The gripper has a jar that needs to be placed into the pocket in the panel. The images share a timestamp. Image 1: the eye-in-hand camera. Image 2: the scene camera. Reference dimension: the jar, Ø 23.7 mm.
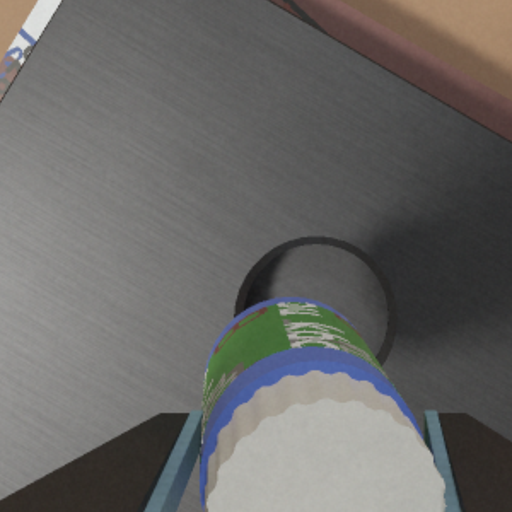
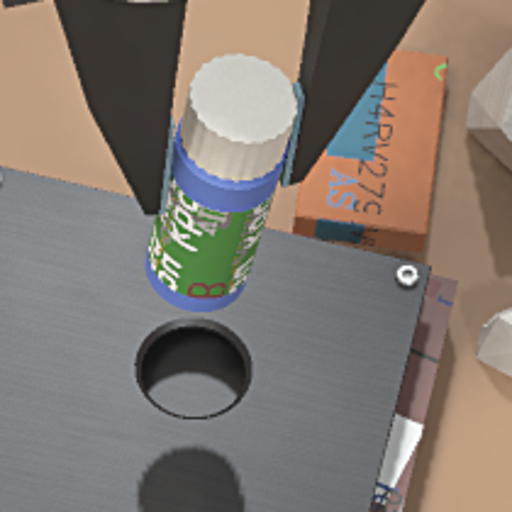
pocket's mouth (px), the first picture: (315, 318)
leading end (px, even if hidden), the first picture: (288, 378)
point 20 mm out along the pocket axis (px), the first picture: (312, 338)
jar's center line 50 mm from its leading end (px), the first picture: (318, 489)
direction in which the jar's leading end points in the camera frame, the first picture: [-0.14, 0.06, 0.99]
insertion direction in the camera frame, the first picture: [-0.02, 0.07, 1.00]
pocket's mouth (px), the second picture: (193, 368)
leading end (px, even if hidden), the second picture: (194, 273)
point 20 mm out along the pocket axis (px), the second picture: (198, 322)
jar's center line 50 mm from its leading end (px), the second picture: (234, 129)
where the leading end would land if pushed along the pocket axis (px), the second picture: (185, 375)
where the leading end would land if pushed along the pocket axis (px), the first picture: (301, 326)
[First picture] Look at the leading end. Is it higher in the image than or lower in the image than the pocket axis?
lower
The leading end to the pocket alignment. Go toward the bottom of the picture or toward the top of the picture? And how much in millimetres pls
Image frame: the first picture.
up, 1.4 mm
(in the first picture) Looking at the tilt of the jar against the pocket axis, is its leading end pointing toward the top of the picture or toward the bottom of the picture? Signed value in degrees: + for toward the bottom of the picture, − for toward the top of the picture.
-0.4
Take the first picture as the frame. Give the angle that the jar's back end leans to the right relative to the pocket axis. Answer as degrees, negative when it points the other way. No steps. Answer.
6.6
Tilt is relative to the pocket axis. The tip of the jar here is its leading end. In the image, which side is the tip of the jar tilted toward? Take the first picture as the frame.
Left
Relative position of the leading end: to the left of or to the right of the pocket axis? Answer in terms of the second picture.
left
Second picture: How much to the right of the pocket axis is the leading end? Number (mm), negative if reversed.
-1.9
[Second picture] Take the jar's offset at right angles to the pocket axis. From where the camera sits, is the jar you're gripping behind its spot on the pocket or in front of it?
In front
